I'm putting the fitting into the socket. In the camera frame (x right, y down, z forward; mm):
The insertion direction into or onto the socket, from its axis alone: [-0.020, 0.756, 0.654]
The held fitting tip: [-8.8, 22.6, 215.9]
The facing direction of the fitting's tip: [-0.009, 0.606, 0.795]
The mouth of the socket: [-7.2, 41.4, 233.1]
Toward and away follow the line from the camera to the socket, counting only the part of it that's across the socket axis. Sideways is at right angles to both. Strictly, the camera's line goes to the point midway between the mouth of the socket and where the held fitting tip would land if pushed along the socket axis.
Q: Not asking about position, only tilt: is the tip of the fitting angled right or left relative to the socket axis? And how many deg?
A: right, 1°
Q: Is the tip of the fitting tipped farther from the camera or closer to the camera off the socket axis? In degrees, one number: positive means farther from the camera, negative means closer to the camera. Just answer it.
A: 12
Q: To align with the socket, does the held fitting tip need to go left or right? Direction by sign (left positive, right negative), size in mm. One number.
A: -2.2
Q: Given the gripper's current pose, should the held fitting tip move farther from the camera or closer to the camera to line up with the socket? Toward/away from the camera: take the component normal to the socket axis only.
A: farther
